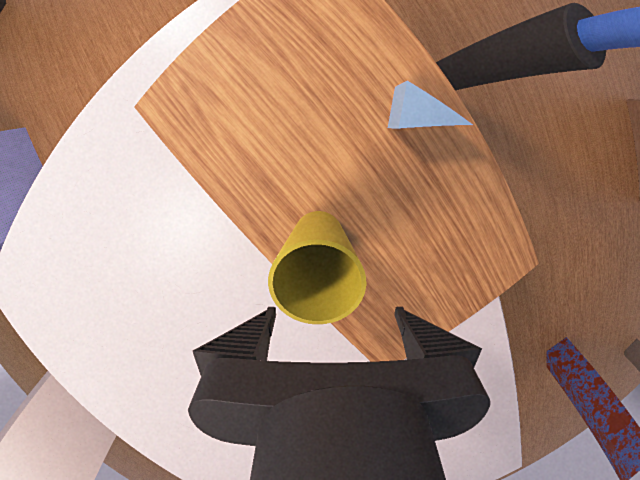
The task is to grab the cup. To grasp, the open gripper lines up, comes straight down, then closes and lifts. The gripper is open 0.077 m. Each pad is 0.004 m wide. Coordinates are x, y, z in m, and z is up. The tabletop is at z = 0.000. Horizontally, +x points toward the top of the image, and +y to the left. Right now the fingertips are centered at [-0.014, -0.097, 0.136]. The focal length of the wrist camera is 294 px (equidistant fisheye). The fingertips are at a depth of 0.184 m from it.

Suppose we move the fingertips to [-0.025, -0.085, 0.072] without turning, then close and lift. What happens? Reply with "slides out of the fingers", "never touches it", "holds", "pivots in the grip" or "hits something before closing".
holds
